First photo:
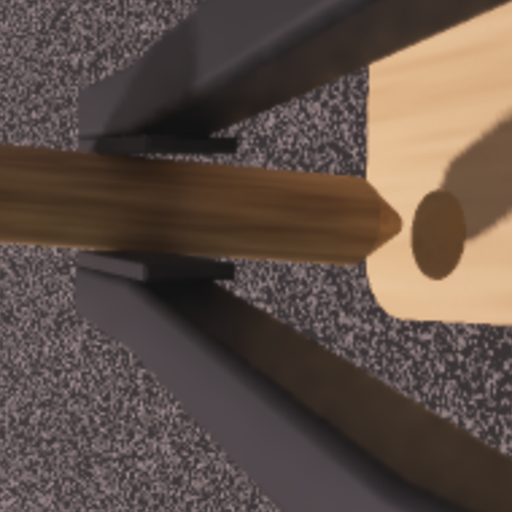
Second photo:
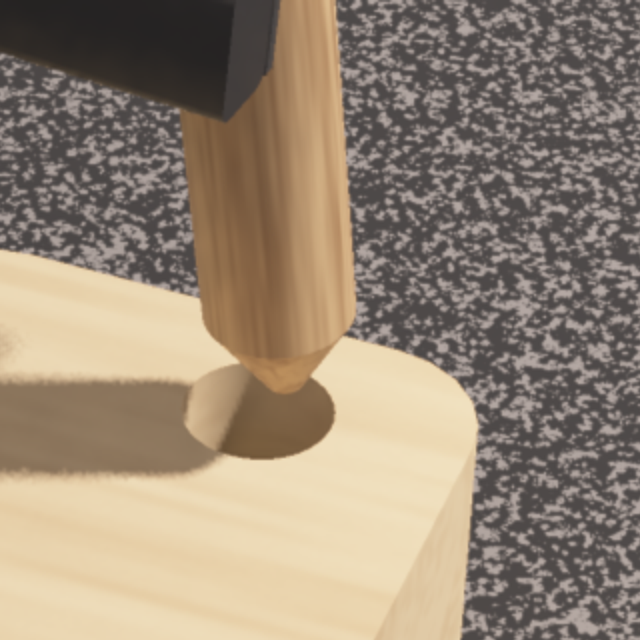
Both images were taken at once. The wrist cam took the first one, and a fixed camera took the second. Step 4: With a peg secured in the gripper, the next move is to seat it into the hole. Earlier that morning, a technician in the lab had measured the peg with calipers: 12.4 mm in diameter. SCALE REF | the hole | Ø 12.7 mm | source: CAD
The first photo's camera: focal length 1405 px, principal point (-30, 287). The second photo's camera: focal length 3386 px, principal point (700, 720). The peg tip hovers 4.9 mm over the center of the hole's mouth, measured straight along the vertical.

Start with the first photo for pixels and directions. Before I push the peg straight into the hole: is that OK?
No. Swing the peg's rear end 2.1° down in the image and 4.9° away from the camera, pivoting on its tip. Move the peg 1 mm down in the image and 3 mm towards the camera. Then guide it straight in.
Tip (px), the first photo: (395, 224)
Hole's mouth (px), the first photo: (437, 234)
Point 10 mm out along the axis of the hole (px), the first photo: (374, 232)
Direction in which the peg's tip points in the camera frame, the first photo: [0.93, 0.05, 0.37]
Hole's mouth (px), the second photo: (258, 410)
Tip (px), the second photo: (285, 381)
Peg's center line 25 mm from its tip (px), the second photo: (262, 128)
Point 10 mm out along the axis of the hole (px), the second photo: (260, 315)
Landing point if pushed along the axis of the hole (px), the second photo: (284, 427)
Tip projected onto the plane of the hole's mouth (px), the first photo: (426, 225)
